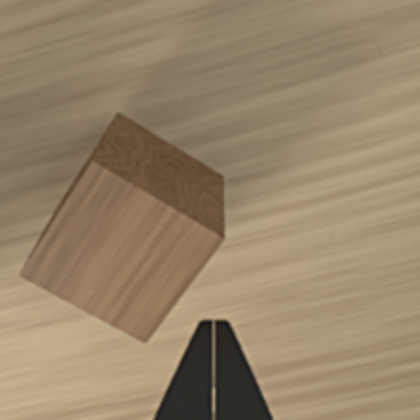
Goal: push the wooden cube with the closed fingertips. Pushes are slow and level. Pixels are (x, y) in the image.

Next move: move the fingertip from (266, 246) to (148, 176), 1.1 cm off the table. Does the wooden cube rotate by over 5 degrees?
Yes.
